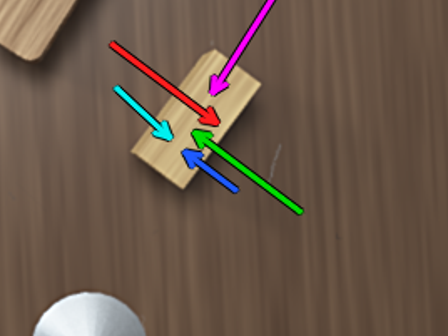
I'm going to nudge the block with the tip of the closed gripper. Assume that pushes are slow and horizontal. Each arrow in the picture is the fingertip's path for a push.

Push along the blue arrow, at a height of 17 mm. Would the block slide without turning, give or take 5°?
No.

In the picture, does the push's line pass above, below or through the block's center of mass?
Below it

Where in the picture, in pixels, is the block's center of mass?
(193, 119)
